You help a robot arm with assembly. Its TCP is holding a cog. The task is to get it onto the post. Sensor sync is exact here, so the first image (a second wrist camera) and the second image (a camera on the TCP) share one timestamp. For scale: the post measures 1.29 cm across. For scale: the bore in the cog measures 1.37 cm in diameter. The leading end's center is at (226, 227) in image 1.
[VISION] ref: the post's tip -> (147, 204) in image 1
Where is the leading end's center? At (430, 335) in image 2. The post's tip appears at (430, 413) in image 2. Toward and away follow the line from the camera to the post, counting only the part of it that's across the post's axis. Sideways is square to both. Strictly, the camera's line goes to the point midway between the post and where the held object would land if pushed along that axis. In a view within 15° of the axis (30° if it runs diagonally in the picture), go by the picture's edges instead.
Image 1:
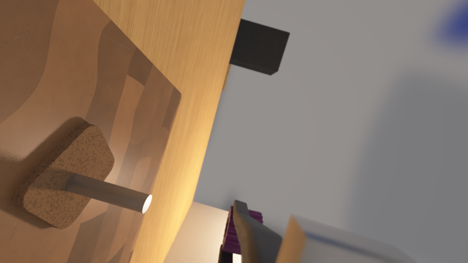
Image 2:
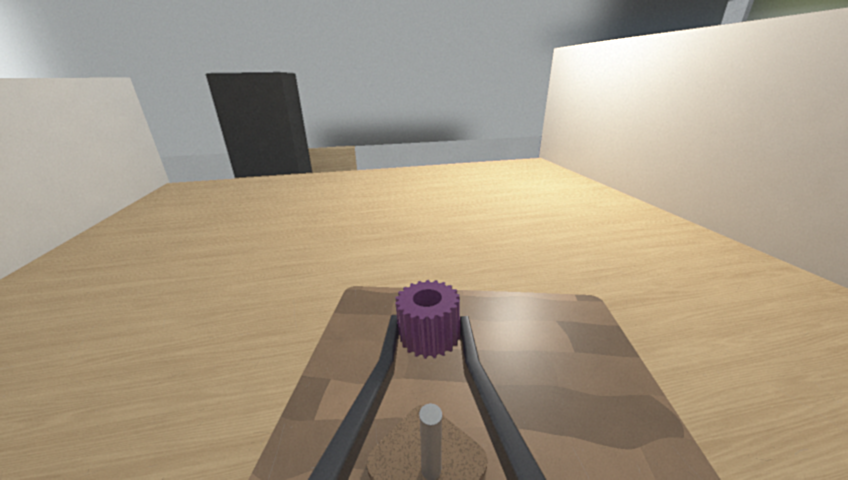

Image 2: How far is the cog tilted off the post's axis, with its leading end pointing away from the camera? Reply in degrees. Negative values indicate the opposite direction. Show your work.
If it were straight, the cog would be seen about 47° from end-on
It's seen about 47° from end-on
Its back end leans 47 - 47 = 0°
Final answer: 0
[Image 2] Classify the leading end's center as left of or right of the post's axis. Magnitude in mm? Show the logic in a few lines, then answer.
Leading end at (430, 335), post at (430, 413)
Gap along the axis ≈ 59.2 mm
Pushed straight on, it lands at (430, 413)
Its miss has a component of 0.0 px left
Scale that way ≈ 1.75 px/mm
Offset = 0.0 / 1.75 = 0.0 mm
Final answer: 0.0 mm
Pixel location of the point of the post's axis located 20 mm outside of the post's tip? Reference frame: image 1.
(174, 211)
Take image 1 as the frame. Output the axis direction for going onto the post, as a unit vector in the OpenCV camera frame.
[-0.96, -0.28, 0.00]
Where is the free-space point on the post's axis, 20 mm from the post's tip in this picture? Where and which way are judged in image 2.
(430, 389)
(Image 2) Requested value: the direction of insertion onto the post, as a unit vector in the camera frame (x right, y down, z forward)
[0.02, 0.90, 0.45]
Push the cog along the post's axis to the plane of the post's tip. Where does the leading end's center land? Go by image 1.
(147, 204)
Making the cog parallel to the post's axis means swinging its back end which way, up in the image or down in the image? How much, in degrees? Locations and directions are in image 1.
Down, 3°
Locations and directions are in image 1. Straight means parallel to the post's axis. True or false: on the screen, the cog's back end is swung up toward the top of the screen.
True
